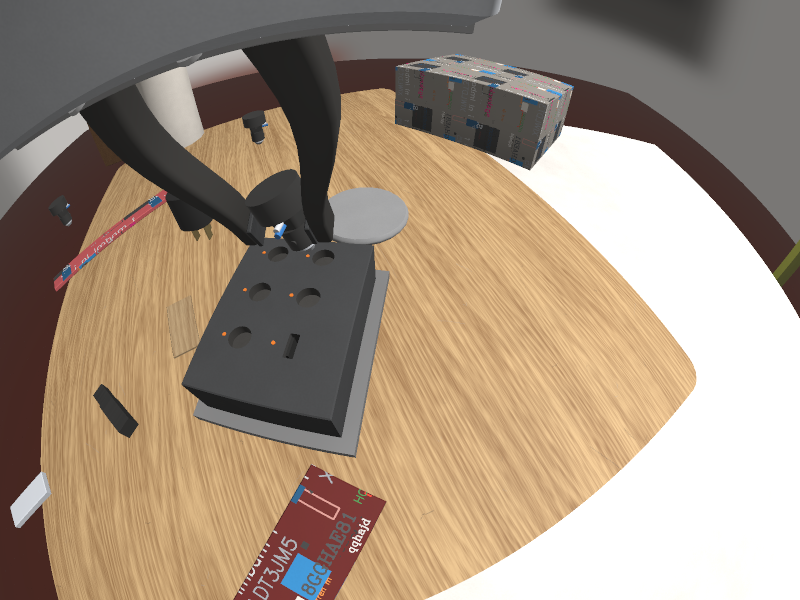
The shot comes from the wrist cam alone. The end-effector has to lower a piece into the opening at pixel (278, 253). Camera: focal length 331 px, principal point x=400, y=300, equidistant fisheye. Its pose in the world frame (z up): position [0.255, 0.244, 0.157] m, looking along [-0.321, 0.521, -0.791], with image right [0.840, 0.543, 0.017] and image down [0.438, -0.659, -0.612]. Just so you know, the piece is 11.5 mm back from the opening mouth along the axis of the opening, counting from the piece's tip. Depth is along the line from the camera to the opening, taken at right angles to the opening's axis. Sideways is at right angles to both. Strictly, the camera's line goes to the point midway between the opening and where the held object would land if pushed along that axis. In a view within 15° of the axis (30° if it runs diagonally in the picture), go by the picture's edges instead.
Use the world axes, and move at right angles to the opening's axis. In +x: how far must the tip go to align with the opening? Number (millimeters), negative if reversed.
-22
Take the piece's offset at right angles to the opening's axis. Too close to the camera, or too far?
Too close.
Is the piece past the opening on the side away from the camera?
No
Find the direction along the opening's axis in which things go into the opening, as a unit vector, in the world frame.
[0.00, 0.00, -1.00]
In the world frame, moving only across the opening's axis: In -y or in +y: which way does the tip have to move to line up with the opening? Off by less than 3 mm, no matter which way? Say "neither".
-y
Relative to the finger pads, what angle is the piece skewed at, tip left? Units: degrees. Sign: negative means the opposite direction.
-17
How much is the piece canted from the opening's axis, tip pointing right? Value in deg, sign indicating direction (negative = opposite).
15
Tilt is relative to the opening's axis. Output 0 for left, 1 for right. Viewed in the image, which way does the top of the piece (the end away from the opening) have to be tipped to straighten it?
1
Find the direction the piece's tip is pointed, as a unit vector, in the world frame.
[0.26, 0.15, -0.95]
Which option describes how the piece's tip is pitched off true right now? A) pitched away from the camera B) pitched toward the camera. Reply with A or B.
B
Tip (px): x=309, y=247
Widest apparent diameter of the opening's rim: 22 px
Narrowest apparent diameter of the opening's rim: 14 px
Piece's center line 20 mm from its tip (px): x=289, y=217
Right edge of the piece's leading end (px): x=314, y=244
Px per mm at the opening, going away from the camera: 1.2
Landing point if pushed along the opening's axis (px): x=312, y=263
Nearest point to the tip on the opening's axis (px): x=272, y=238
